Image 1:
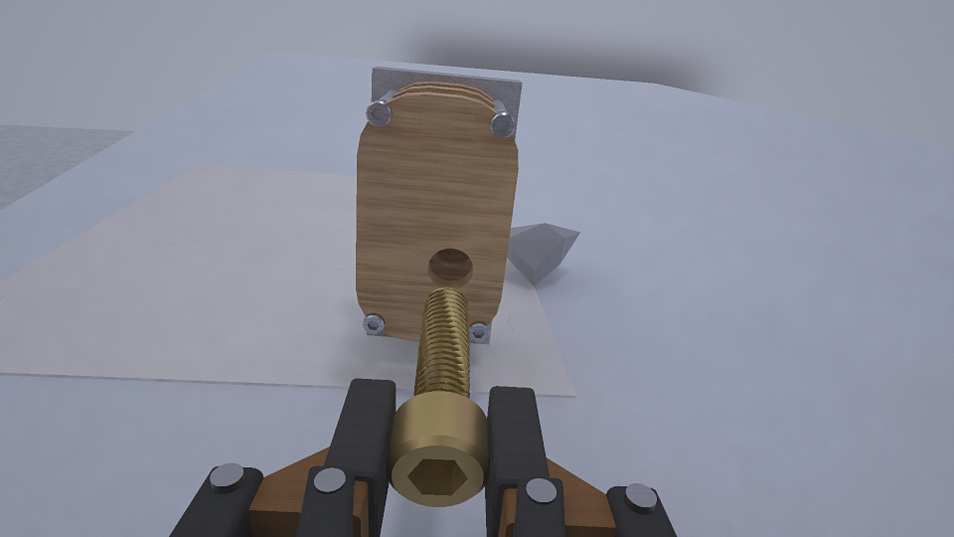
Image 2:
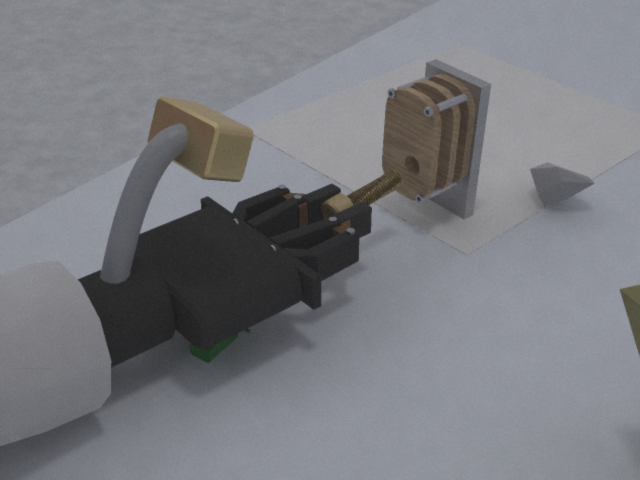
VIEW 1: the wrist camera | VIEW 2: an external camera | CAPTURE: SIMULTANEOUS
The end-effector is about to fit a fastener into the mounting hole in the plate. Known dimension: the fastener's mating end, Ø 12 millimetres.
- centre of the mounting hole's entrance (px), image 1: (450, 269)
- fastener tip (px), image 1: (446, 304)
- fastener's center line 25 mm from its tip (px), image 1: (443, 368)
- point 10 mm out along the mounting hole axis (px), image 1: (449, 285)
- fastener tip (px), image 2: (396, 178)
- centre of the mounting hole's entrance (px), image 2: (412, 165)
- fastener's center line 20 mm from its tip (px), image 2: (373, 191)
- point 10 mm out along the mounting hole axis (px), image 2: (400, 170)
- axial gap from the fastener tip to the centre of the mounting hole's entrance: 12.3 mm
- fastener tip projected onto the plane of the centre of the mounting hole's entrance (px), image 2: (411, 171)
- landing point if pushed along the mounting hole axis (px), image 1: (447, 284)

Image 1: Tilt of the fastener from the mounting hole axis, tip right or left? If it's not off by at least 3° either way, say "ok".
ok

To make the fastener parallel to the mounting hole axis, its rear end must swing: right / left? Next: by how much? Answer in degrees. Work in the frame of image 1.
0°

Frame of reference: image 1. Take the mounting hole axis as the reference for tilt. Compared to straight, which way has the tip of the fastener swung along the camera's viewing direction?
Toward the camera

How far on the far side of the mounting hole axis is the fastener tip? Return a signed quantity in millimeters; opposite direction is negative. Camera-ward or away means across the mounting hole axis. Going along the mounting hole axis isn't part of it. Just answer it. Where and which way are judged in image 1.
+4.7
